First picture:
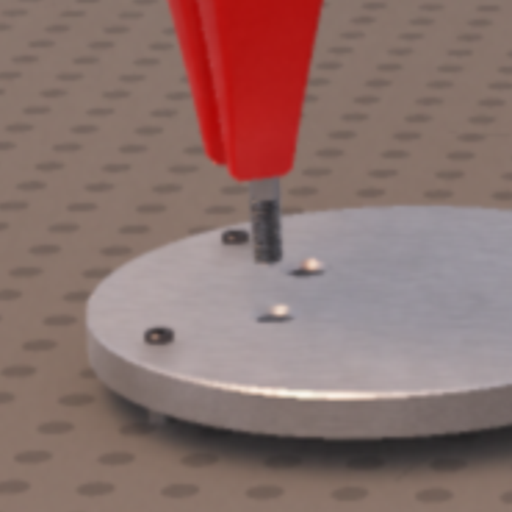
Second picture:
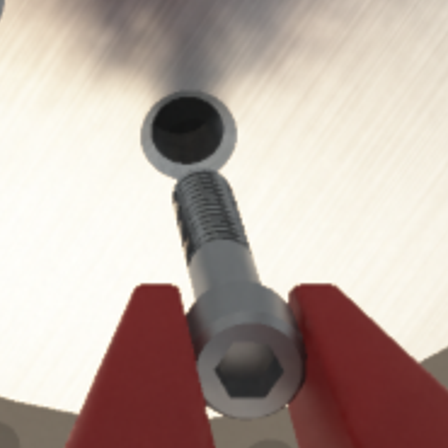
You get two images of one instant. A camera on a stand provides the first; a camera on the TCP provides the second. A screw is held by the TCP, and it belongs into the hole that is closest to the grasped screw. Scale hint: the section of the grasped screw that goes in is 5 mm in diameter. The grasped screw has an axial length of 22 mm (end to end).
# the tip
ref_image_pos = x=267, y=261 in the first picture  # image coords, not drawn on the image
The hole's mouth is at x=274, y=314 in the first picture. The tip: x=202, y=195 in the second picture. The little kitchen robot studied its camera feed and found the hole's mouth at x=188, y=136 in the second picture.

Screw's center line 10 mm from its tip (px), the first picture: x=265, y=200
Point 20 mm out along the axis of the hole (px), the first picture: x=268, y=194
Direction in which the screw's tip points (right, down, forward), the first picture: [-0.03, 0.96, 0.29]
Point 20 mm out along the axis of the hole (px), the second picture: x=221, y=262
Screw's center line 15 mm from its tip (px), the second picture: x=231, y=303
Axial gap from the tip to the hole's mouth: 9.0 mm
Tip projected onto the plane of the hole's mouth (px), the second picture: x=188, y=143
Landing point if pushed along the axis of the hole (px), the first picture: x=270, y=315

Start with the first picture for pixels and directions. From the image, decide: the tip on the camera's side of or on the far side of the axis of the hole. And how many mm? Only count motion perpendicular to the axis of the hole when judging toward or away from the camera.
Camera's side, 0.2 mm

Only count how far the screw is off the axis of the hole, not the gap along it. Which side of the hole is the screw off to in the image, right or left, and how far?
Left, 0.6 mm

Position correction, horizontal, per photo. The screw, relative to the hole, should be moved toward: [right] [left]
Right
